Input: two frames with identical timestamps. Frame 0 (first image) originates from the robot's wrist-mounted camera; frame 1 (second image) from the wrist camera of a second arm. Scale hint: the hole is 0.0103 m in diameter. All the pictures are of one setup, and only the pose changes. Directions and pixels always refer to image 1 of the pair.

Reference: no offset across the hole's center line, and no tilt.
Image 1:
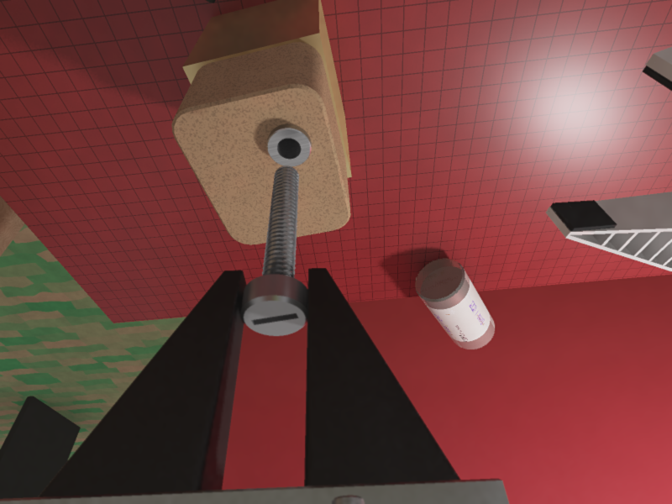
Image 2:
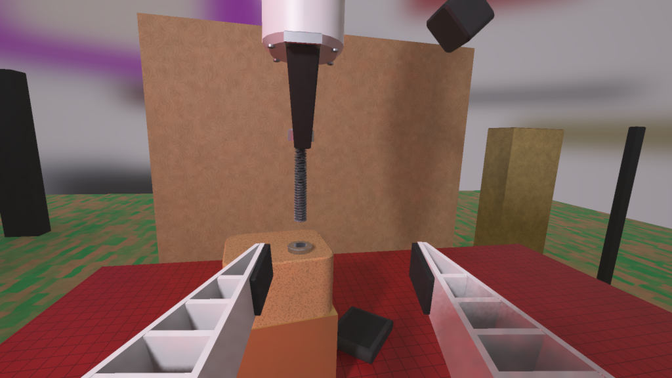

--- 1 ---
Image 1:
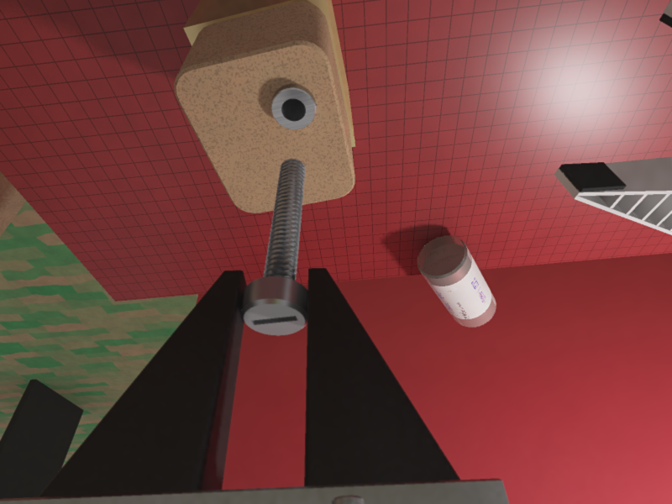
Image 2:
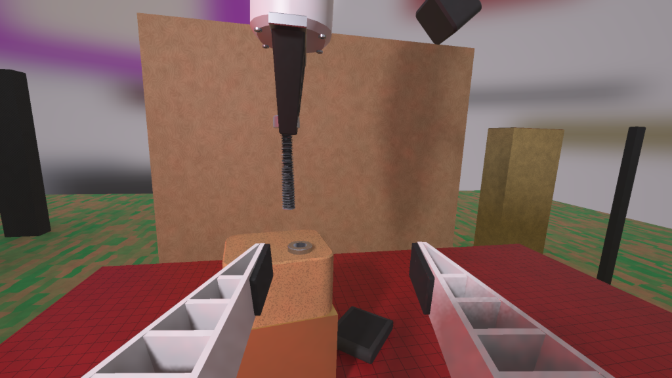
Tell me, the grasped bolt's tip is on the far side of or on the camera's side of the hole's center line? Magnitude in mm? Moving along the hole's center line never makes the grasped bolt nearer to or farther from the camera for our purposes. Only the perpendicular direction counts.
far side, 9 mm

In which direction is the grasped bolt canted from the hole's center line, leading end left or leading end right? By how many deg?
right, 2 degrees

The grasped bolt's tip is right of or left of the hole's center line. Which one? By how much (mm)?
right, 1 mm

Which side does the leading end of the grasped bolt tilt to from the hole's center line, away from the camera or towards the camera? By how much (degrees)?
towards, 2 degrees

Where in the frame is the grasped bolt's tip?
(293, 168)

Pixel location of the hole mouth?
(293, 110)

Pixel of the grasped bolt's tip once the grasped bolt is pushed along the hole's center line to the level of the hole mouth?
(295, 128)

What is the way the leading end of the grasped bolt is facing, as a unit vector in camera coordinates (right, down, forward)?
[0.01, -0.76, 0.65]

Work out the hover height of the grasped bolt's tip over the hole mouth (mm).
29 mm

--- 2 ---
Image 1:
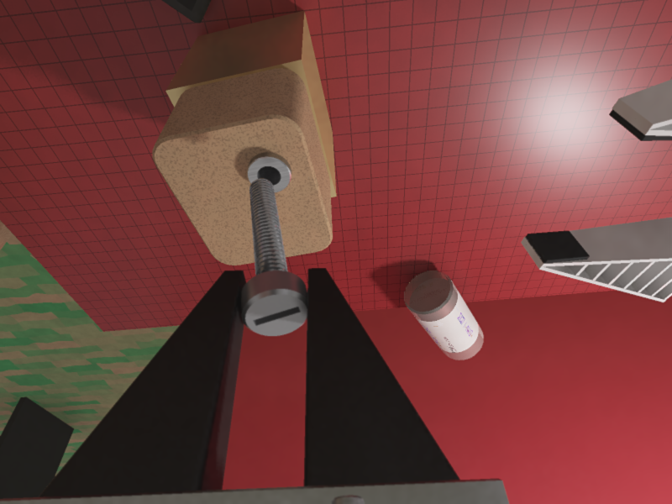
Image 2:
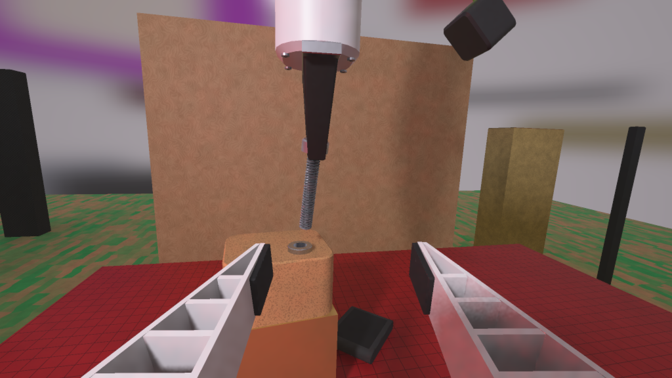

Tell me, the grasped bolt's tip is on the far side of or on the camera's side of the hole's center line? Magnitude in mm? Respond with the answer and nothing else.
camera's side, 3 mm

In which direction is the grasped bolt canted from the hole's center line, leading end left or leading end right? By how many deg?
left, 8 degrees

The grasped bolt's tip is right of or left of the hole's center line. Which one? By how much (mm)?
left, 2 mm

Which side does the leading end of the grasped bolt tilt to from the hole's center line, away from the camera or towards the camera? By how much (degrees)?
away, 8 degrees

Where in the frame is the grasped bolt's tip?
(261, 188)

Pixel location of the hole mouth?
(269, 176)

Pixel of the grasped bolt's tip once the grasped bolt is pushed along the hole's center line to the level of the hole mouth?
(264, 168)

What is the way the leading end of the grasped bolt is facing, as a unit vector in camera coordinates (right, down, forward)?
[-0.20, -0.63, 0.75]

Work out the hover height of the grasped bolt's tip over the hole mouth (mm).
14 mm

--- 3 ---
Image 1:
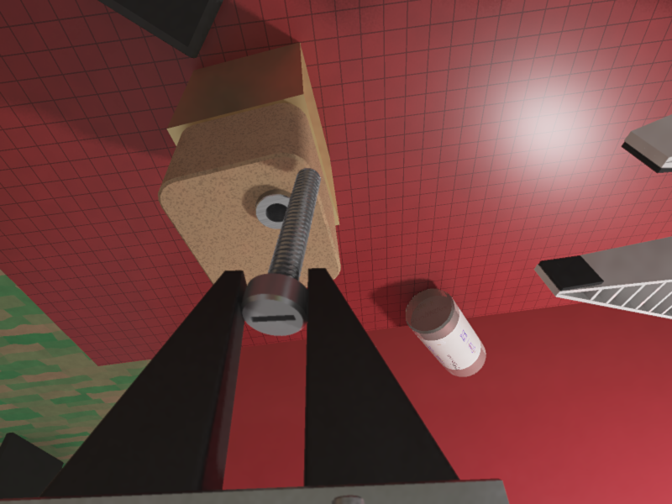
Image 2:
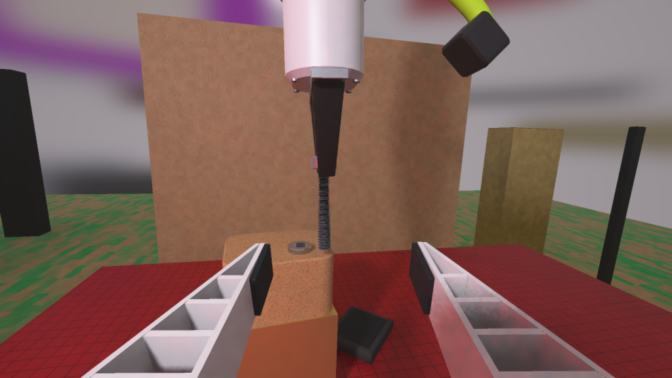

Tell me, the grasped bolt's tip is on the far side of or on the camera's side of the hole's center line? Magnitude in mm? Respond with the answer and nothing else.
camera's side, 19 mm

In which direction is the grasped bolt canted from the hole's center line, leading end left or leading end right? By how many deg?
right, 11 degrees

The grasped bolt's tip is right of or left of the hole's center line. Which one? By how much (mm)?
right, 13 mm

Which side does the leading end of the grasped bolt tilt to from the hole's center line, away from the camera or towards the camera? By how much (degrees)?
towards, 2 degrees

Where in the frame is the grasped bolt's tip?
(308, 177)

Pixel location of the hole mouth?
(277, 212)

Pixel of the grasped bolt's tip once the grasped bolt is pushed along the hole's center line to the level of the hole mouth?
(308, 175)

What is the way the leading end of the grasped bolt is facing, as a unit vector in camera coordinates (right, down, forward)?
[0.10, -0.70, 0.70]

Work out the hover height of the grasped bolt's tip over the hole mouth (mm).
1 mm

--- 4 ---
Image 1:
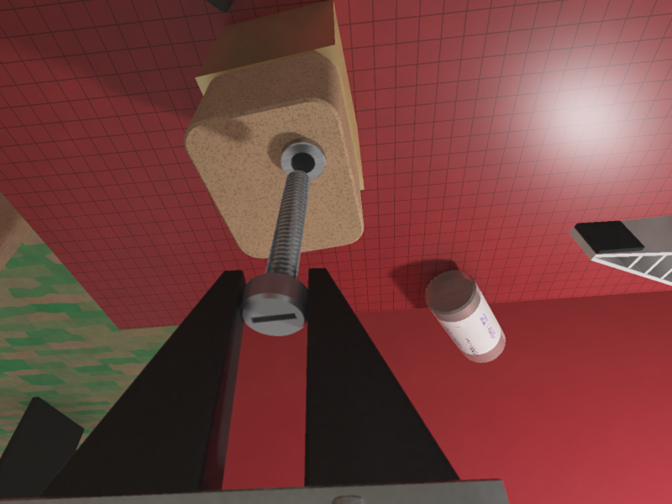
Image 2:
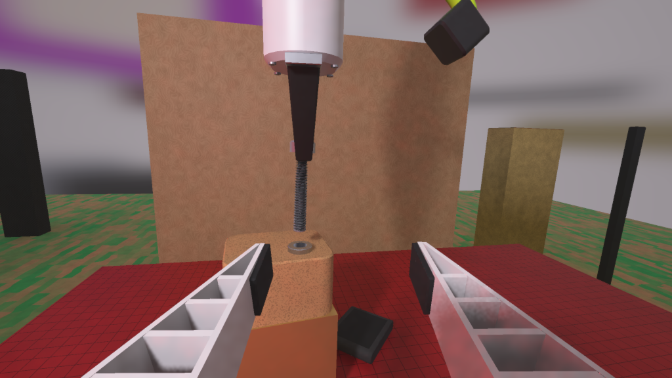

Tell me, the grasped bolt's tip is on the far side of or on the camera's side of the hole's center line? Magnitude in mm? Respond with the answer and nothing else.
far side, 1 mm

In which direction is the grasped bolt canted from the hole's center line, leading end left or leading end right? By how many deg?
right, 3 degrees

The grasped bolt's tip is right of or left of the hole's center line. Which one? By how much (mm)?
left, 1 mm

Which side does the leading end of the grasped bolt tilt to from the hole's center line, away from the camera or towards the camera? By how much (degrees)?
away, 1 degree

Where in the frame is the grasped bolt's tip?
(298, 180)

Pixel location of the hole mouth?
(302, 163)

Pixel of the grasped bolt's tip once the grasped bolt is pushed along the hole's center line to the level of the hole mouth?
(299, 164)

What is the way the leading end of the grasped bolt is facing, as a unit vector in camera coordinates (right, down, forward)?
[0.03, -0.69, 0.72]

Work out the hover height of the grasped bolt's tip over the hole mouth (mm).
11 mm
